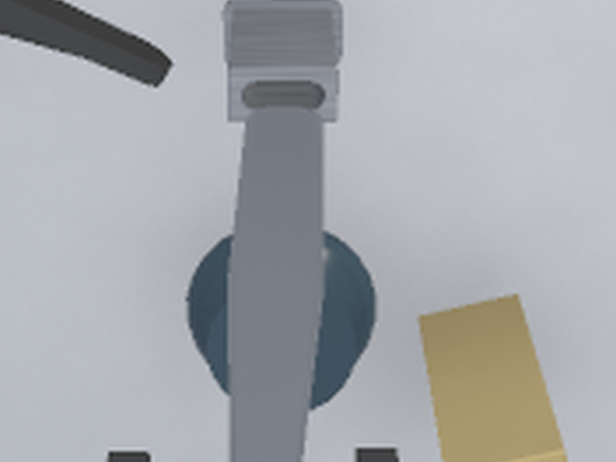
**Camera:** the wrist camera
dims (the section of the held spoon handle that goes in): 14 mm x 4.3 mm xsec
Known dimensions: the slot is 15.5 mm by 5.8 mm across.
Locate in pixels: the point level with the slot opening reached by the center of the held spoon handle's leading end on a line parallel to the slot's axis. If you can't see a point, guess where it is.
(284, 95)
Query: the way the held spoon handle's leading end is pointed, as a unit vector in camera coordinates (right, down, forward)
[0.03, -0.31, 0.95]
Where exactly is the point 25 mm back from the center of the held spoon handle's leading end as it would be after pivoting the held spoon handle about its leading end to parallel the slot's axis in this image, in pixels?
(285, 169)
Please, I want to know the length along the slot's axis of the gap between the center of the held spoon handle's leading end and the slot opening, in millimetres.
9.4
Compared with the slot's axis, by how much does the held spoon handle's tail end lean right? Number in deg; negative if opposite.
-1
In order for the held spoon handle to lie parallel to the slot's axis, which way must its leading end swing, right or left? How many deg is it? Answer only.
1° left
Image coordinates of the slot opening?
(283, 96)
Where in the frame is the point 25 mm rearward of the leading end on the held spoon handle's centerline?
(281, 176)
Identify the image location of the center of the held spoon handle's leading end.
(285, 113)
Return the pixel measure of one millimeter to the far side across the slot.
5.1
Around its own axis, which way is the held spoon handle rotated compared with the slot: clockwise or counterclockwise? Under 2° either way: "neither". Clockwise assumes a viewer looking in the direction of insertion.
neither
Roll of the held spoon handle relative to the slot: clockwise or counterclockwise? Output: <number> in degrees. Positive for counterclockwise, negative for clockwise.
0
